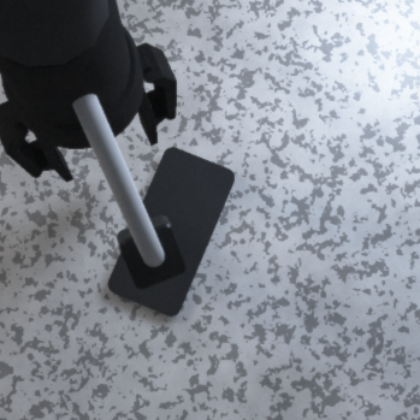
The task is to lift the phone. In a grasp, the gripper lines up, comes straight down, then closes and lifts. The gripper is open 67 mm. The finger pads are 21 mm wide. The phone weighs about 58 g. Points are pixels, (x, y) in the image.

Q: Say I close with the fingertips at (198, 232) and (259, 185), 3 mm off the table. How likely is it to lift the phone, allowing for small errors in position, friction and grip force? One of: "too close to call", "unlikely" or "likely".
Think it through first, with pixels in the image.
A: Way in: a finger hits the phone at (199, 244).
Answer: unlikely
